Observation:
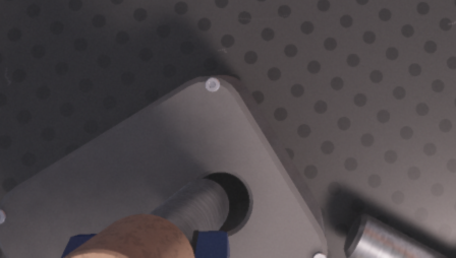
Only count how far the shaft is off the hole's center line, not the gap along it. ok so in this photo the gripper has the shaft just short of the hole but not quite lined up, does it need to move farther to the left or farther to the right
farther to the right
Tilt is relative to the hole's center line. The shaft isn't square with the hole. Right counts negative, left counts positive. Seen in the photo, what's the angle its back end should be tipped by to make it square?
-4°
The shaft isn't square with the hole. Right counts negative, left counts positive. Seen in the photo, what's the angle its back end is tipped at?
4°
